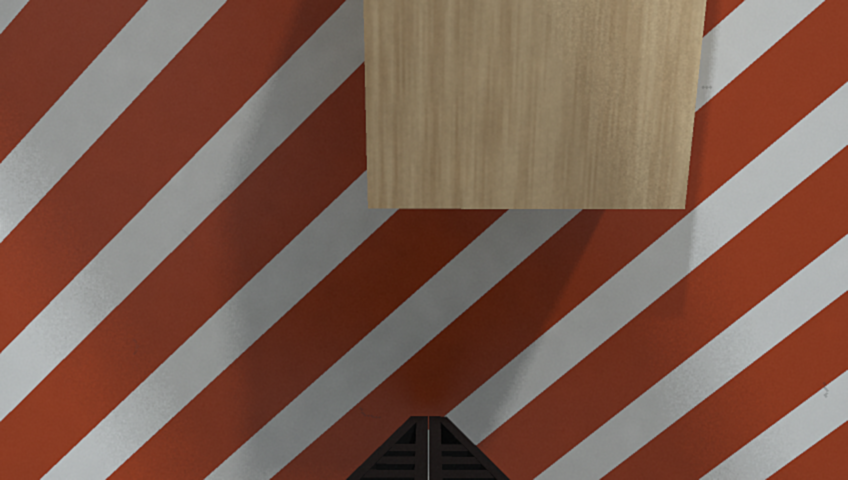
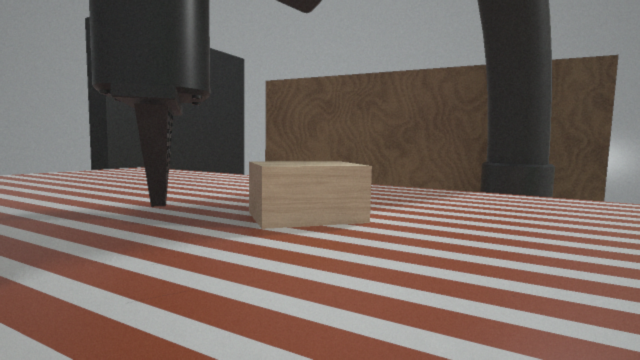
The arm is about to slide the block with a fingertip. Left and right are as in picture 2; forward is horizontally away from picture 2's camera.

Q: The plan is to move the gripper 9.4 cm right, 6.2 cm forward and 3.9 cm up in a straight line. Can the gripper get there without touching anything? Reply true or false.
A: false
